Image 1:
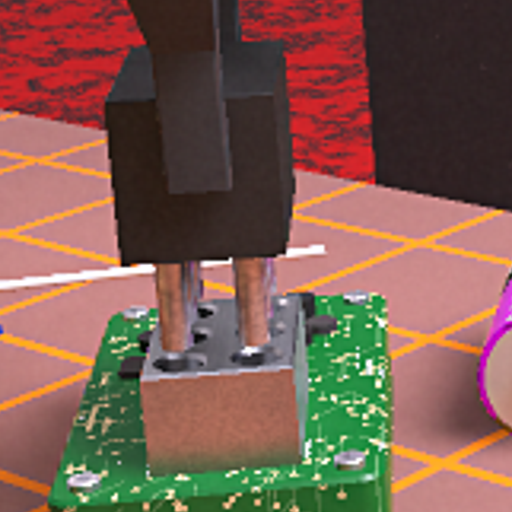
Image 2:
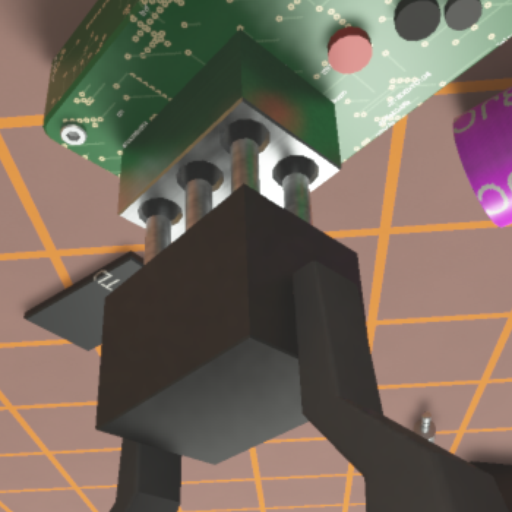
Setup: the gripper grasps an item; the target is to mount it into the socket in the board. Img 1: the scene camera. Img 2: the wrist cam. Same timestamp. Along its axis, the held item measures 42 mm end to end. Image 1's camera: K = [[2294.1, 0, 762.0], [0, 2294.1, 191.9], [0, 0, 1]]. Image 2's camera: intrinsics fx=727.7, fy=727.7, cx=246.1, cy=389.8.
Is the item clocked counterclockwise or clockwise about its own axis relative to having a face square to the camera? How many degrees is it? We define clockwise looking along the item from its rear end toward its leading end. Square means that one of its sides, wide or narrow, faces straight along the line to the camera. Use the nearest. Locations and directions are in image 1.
6° clockwise

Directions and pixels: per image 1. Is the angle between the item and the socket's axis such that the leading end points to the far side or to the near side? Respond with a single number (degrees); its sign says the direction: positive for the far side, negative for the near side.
0

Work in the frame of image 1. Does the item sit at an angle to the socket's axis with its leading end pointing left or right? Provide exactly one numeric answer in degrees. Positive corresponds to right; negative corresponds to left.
0
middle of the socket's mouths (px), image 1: (224, 333)
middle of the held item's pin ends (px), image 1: (221, 318)
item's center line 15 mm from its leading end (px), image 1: (213, 230)
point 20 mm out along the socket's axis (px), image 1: (212, 216)
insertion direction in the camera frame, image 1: [0.03, 0.96, 0.29]
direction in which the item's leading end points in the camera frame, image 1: [0.02, 0.96, 0.29]
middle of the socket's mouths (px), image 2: (225, 193)
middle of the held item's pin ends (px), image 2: (224, 203)
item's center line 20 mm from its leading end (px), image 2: (226, 295)
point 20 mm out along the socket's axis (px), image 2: (227, 283)
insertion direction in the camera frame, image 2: [-0.02, -0.88, 0.47]
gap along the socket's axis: 2.6 mm
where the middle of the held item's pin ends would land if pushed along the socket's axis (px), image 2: (224, 193)
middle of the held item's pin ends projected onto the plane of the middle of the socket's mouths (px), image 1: (222, 333)
